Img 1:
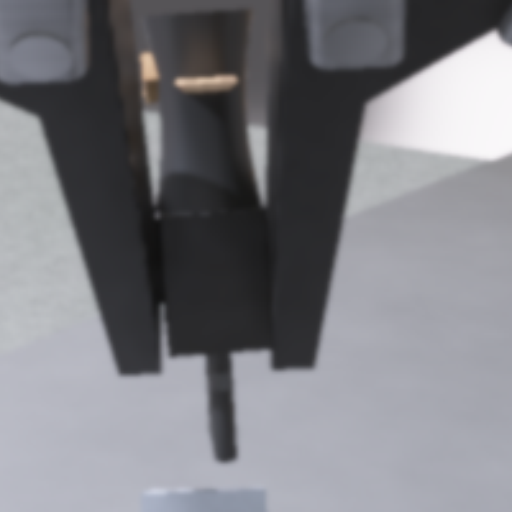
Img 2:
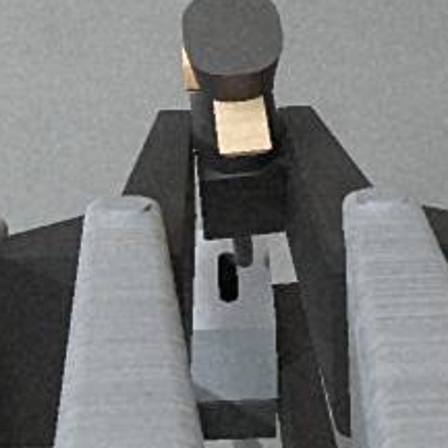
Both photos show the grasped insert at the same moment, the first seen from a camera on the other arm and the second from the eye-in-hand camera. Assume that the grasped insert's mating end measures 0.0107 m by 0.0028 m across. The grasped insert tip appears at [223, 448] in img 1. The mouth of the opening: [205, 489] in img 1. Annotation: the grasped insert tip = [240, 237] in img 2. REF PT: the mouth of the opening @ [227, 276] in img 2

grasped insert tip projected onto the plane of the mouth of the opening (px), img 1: [225, 488]
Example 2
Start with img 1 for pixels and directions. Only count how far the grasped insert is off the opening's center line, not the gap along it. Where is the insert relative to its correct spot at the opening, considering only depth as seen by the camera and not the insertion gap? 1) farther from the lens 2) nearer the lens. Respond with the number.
1
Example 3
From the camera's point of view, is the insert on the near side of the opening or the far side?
The far side.
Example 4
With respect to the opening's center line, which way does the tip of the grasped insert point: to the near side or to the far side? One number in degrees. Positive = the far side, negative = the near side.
20.5
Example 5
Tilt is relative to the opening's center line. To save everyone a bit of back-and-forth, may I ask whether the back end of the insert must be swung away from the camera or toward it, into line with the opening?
Away
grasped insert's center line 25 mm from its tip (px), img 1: [210, 241]
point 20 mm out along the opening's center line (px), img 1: [198, 319]
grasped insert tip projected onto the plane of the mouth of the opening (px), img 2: [241, 261]
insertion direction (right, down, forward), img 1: [0.04, 0.99, -0.13]
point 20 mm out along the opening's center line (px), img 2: [224, 171]
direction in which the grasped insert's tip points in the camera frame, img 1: [0.07, 0.97, 0.23]
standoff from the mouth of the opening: 4.7 mm
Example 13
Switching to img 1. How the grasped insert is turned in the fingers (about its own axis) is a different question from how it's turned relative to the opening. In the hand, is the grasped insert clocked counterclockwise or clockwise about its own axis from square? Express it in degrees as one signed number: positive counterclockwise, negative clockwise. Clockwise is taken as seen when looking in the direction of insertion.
4.0
